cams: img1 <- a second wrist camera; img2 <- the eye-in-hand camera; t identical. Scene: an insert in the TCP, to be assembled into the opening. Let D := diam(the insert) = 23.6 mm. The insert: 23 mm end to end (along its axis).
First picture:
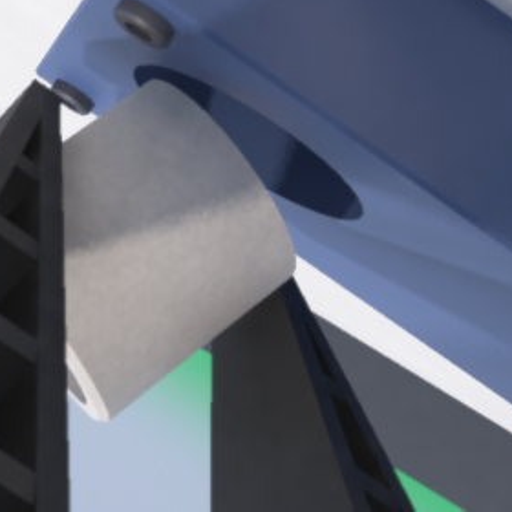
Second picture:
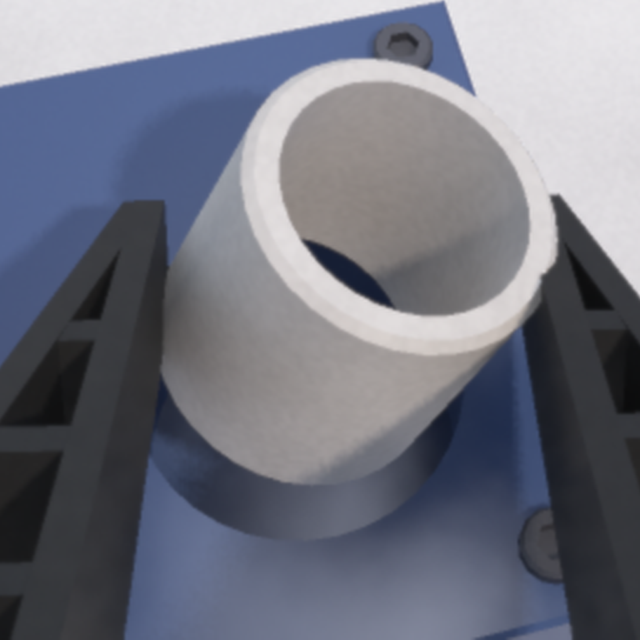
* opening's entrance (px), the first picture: [245, 144]
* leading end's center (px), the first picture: [217, 179]
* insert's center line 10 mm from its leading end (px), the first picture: [137, 239]
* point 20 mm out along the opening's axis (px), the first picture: [134, 318]
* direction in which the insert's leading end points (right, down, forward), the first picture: [0.78, -0.54, 0.31]
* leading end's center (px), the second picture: [299, 340]
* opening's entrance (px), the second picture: [299, 376]
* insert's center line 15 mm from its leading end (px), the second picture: [366, 249]
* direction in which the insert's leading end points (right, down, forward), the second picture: [-0.37, 0.59, 0.72]
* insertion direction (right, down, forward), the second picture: [-0.03, 0.58, 0.81]
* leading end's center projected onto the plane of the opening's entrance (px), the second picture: [300, 363]
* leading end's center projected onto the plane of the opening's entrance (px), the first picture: [240, 143]

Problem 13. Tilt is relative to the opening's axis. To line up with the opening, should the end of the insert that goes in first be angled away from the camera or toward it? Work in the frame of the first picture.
toward

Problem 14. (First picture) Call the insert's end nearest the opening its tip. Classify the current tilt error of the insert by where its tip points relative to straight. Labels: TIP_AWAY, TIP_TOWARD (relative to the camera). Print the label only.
TIP_AWAY

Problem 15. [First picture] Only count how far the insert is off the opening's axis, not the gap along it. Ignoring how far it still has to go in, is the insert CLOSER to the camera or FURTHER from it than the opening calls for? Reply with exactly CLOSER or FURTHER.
FURTHER

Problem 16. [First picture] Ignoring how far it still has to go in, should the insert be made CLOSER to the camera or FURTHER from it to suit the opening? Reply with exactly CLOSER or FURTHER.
CLOSER

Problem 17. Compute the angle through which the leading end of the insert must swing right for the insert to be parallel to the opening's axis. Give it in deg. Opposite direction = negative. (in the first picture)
-20

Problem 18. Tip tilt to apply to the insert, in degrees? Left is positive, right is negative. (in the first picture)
+20°

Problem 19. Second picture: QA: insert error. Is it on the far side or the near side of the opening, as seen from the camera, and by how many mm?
Far side, 1 mm

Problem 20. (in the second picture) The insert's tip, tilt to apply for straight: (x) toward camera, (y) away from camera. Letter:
y

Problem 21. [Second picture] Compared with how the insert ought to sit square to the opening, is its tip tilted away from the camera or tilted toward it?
Toward it
